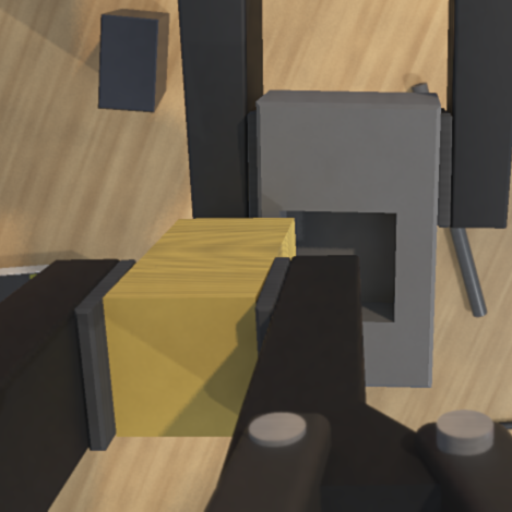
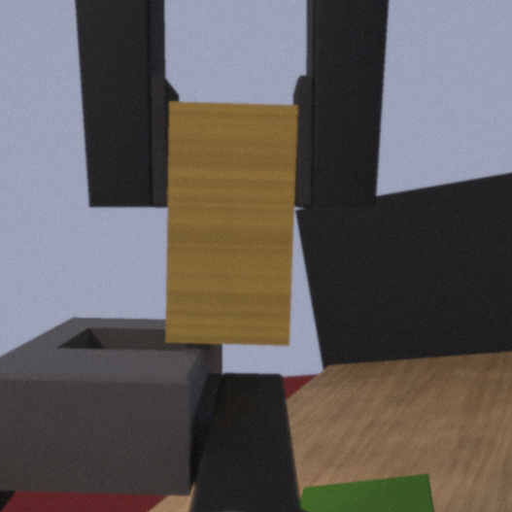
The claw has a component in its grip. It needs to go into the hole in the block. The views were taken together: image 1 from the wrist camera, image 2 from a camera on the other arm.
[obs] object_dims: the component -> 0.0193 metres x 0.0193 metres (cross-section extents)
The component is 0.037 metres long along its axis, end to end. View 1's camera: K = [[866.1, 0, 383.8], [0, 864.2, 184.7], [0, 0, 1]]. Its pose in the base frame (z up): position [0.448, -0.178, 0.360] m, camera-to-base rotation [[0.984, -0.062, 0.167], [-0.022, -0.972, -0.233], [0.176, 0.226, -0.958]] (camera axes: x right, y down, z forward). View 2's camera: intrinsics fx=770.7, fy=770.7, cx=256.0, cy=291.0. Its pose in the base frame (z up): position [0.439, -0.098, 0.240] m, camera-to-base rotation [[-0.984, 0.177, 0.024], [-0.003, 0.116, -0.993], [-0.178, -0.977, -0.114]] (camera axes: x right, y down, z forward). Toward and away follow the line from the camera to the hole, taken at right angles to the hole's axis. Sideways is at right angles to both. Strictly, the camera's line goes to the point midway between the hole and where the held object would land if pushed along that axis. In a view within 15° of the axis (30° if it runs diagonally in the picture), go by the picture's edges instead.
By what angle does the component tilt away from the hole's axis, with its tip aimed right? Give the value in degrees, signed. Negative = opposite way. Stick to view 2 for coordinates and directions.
-1
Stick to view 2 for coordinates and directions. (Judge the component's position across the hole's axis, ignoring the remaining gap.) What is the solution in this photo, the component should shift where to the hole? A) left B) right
A
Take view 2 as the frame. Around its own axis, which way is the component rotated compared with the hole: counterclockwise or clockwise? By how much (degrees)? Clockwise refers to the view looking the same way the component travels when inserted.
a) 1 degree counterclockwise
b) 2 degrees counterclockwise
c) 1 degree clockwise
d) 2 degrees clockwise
b
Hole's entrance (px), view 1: (337, 267)
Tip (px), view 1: (239, 273)
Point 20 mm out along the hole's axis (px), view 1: (328, 311)
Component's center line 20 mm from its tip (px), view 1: (213, 318)
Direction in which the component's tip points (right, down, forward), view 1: [0.03, -0.23, 0.97]
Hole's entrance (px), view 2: (131, 338)
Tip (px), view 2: (229, 333)
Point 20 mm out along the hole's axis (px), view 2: (130, 218)
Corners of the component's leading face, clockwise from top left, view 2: (178, 322), (285, 326), (289, 346), (165, 342)
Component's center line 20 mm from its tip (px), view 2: (233, 213)
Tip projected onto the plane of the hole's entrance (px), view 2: (229, 339)
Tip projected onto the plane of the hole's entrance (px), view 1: (240, 271)
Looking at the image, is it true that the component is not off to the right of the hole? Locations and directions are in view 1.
Yes
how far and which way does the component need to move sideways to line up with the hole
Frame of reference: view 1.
15.1 mm right
